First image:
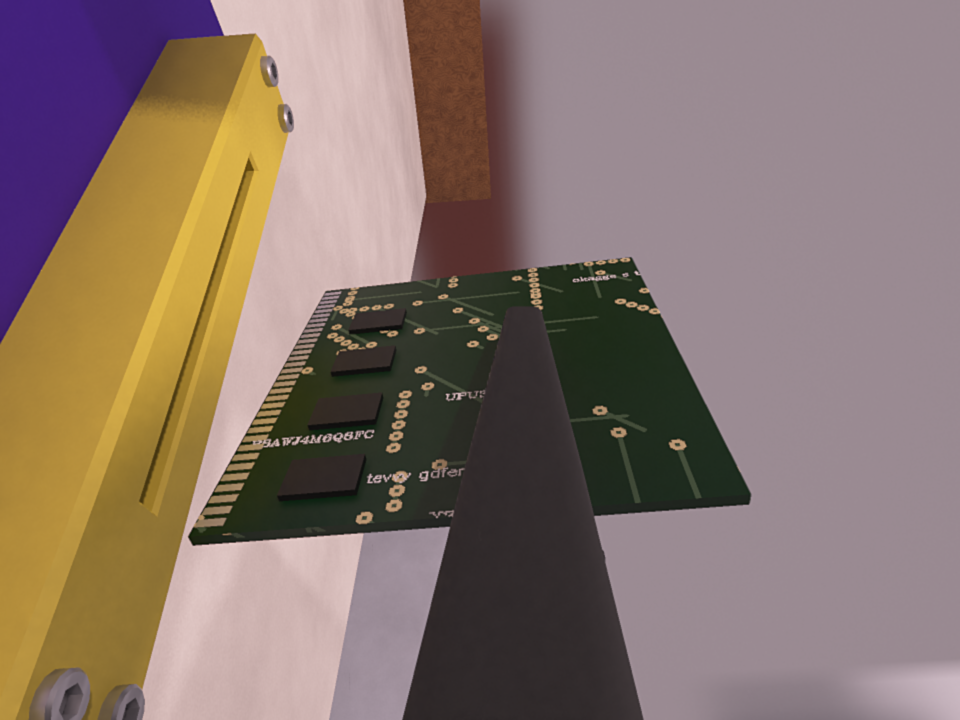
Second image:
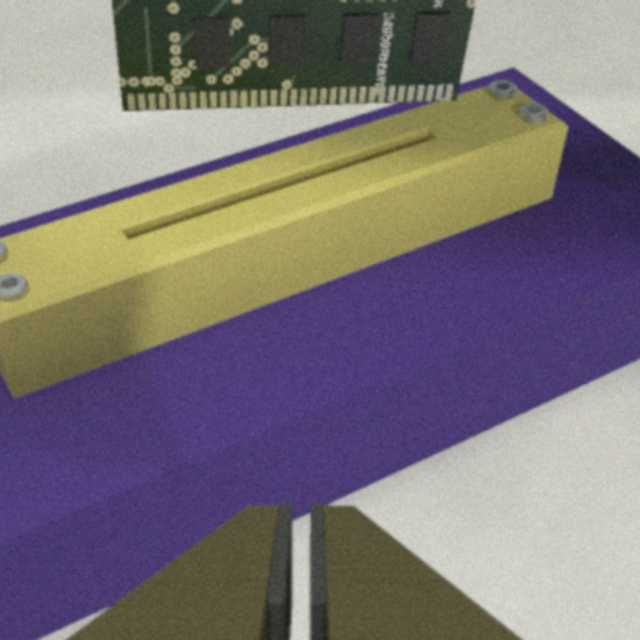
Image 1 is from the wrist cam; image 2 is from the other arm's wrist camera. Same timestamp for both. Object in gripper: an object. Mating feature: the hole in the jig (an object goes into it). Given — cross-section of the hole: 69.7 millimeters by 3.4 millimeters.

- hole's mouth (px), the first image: [213, 297]
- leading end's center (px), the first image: [276, 382]
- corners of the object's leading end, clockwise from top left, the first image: [323, 293], [325, 300], [195, 537], [190, 528]
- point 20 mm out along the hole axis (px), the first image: [337, 288]
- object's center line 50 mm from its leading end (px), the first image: [576, 353]
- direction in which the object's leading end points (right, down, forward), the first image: [-0.99, 0.10, 0.09]
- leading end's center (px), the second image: [292, 104]
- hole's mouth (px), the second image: [288, 179]
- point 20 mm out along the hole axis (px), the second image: [288, 86]
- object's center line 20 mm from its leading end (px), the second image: [297, 11]
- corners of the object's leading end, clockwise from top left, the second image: [128, 107], [448, 97], [450, 101], [129, 112]
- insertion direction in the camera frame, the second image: [-0.02, 0.67, 0.74]
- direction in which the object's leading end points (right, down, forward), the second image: [-0.06, 0.63, 0.77]
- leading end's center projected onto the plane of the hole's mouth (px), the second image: [292, 136]
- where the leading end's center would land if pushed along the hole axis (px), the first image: [233, 385]
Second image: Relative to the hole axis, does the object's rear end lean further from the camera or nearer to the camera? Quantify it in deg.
nearer, 3.3°
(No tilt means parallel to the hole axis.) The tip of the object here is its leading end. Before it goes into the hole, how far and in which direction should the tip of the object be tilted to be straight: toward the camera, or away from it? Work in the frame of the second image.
3.3° toward the camera
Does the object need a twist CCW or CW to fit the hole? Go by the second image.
It needs a 22.1° twist CCW.
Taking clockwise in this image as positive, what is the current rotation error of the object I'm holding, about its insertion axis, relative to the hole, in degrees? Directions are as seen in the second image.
+22.1°
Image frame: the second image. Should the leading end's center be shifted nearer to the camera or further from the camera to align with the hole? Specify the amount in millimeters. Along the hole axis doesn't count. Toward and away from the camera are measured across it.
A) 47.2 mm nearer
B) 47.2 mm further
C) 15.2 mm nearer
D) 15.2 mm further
C
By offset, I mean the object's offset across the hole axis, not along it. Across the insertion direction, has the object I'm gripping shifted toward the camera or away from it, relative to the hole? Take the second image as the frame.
It has shifted away from the camera.
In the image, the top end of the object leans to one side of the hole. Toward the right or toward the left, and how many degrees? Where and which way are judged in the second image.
Toward the right, 2.4°
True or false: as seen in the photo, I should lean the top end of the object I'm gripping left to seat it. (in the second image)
True
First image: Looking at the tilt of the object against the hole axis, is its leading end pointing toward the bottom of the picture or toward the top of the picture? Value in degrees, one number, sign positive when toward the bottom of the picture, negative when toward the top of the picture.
2.2
